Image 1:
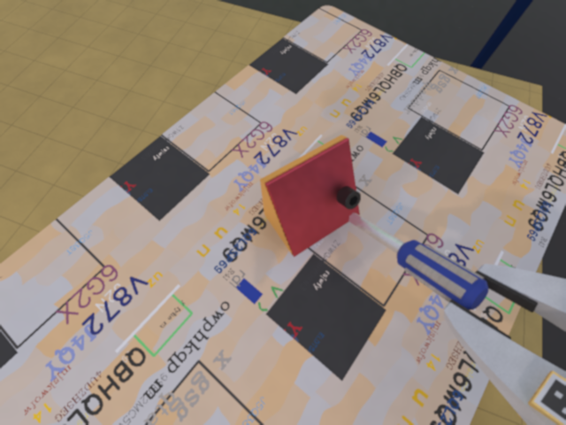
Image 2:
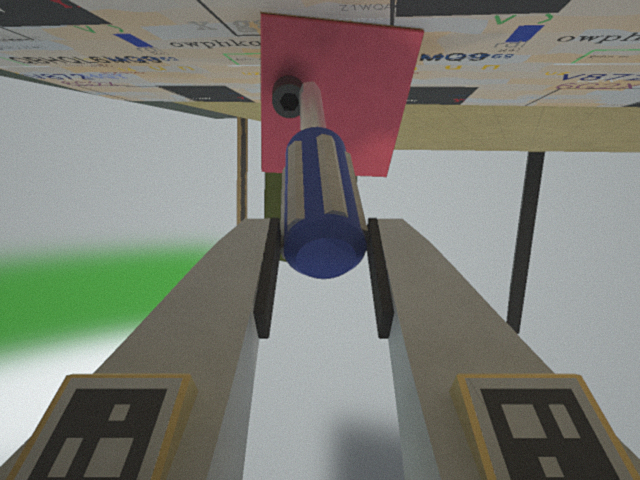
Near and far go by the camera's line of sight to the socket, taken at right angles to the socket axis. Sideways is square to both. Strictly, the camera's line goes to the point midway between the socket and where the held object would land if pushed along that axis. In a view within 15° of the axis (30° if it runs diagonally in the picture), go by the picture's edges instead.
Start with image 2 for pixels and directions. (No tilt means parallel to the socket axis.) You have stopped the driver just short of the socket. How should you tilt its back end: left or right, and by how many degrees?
Right, 2°
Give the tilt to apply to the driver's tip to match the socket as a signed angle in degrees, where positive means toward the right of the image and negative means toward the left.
-2°
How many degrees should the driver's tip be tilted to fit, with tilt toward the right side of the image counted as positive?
-2°
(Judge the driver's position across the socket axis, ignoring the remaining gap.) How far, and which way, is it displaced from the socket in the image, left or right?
10 mm right
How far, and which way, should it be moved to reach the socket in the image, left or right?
10 mm left
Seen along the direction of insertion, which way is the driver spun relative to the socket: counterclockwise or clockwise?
It's spun counterclockwise.
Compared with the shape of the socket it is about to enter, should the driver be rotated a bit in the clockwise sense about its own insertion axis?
Yes
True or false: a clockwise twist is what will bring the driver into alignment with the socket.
True
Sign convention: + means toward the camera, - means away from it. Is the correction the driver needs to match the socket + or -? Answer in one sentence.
The correction is -.
